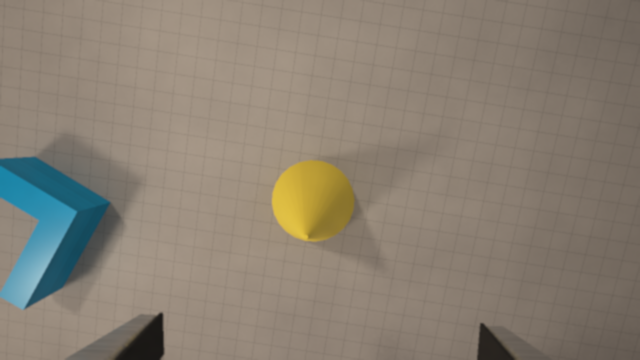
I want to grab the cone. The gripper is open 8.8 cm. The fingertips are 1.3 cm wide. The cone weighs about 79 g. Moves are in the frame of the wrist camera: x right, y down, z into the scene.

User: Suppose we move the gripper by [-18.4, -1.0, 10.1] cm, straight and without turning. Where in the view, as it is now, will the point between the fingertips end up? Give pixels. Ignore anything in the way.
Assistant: [2, 238]

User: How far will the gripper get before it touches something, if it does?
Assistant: All the way

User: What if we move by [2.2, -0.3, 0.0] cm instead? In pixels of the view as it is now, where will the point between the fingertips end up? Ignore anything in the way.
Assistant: [397, 329]

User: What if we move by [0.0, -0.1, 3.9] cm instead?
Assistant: [320, 289]

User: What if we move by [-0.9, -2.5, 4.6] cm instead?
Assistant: [297, 226]
